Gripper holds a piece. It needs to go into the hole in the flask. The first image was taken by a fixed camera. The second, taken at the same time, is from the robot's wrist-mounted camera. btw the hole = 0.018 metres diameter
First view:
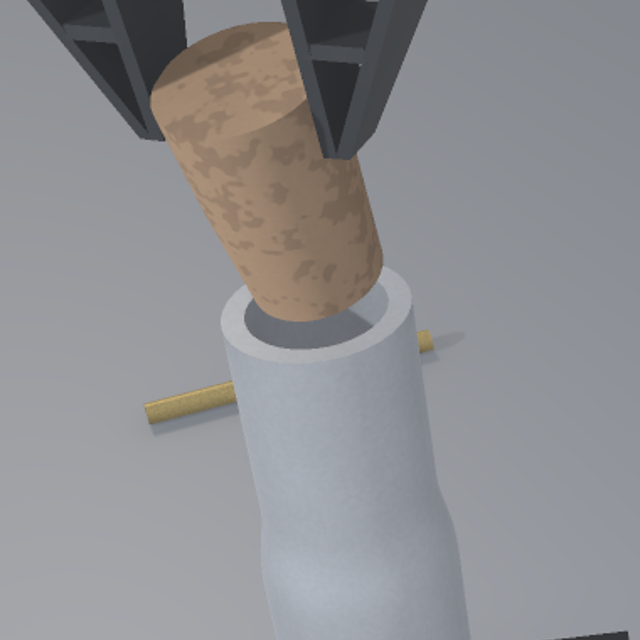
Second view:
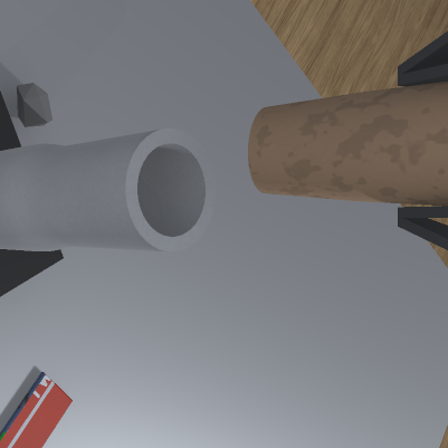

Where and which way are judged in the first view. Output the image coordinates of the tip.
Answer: [317, 271]
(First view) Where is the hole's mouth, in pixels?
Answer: [316, 308]
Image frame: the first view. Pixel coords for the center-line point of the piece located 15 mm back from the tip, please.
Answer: [277, 174]
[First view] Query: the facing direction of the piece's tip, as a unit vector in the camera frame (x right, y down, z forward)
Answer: [0.20, 0.65, 0.73]
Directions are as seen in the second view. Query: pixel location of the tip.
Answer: [267, 150]
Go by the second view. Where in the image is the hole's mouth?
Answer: [172, 190]
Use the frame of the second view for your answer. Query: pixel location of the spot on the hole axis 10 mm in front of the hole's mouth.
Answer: [217, 187]
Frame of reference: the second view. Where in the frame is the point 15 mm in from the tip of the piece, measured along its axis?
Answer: [365, 146]
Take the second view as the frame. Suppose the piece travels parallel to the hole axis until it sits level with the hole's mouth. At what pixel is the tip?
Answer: [209, 156]
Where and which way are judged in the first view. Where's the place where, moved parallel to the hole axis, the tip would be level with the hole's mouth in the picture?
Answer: [332, 360]
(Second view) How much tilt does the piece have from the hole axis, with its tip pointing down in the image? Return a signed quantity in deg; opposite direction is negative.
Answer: -4
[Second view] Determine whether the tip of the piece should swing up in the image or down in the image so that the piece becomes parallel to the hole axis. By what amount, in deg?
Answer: 4 deg down
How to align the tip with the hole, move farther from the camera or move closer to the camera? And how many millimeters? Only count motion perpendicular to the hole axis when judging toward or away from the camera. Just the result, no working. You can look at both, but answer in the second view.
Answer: 11 mm closer
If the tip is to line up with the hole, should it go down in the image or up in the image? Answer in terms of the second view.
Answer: down
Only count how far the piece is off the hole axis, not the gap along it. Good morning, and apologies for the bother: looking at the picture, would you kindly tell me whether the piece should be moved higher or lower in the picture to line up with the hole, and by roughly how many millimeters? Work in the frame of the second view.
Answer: Lower, by 6 mm
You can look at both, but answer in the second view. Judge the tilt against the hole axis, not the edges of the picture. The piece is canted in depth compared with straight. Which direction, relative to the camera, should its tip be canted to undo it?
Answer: Away from the camera
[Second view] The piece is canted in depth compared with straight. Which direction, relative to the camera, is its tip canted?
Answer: Toward the camera
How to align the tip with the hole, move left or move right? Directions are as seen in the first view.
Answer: left
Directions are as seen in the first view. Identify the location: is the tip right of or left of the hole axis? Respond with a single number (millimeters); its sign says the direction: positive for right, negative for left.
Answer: 1
